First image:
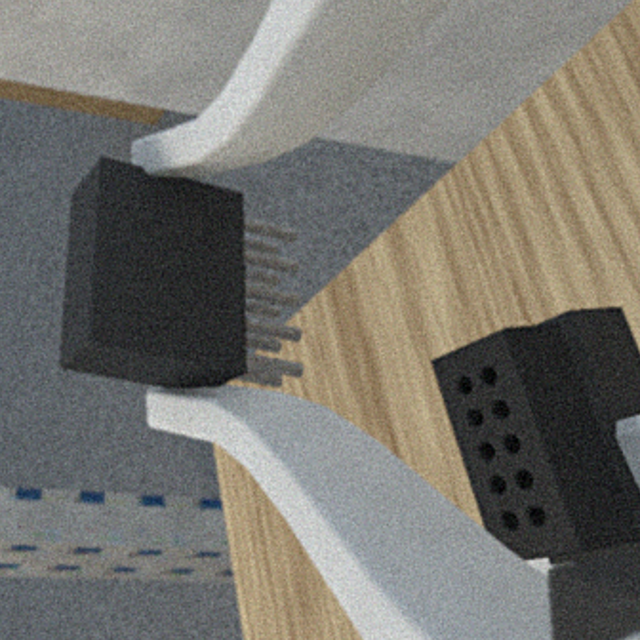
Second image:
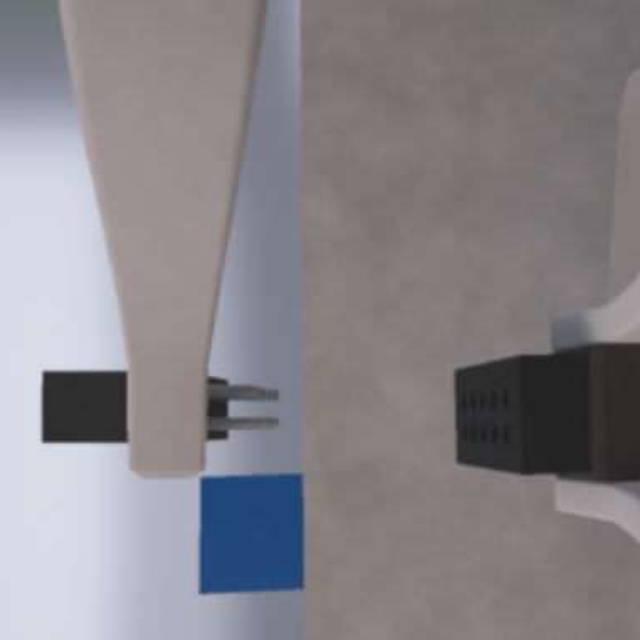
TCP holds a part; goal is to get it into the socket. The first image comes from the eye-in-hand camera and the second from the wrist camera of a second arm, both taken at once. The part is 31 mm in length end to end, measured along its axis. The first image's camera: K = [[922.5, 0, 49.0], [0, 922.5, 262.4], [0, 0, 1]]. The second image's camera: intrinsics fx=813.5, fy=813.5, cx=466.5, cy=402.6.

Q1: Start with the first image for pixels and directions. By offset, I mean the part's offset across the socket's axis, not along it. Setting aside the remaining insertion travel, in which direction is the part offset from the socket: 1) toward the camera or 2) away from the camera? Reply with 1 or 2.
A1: 2

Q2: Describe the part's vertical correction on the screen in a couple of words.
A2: Move it down

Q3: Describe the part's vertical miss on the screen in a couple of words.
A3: Too far up

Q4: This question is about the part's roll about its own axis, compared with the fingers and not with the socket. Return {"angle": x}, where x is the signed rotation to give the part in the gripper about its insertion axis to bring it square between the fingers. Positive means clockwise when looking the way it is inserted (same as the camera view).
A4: {"angle": 20}

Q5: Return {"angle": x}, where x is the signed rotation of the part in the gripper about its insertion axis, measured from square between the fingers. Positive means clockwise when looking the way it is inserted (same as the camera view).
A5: {"angle": -20}

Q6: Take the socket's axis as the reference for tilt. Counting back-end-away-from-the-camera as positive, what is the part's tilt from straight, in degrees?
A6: 2 degrees

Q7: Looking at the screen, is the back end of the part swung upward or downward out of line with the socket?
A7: upward

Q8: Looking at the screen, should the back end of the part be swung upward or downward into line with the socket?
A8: downward

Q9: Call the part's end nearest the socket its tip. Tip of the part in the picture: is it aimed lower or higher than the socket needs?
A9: lower
